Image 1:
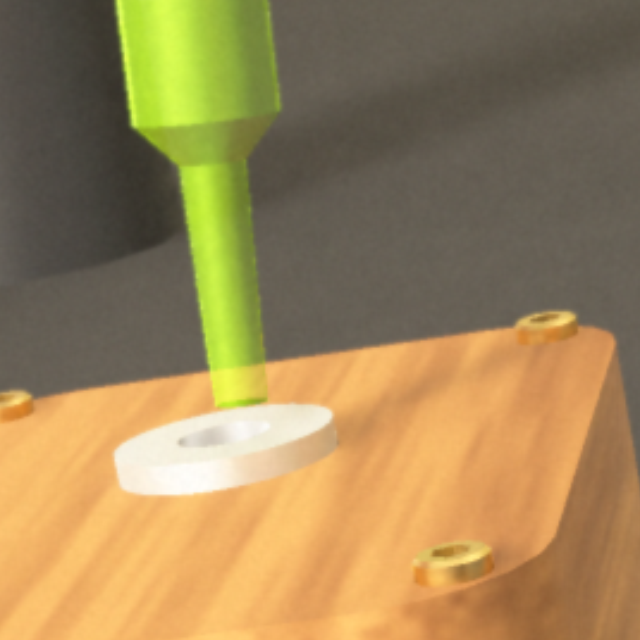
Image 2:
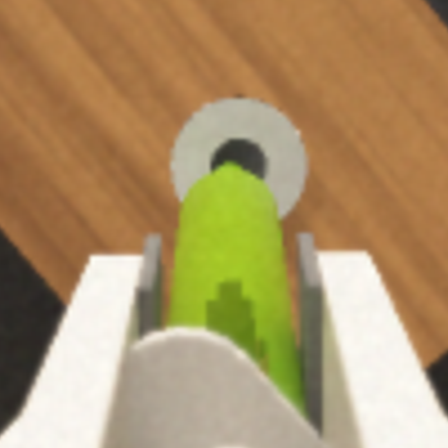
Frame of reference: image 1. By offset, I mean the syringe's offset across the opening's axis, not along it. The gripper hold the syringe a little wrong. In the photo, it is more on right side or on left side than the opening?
Right side
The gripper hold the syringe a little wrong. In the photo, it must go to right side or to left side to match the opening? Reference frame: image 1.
Left side
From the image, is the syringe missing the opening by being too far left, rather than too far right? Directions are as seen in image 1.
No
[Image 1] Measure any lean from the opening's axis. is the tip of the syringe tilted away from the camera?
no
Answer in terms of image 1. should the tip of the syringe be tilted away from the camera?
yes
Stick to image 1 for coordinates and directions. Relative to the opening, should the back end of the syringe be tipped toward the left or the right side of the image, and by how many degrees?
Toward the left side, 4.3 degrees
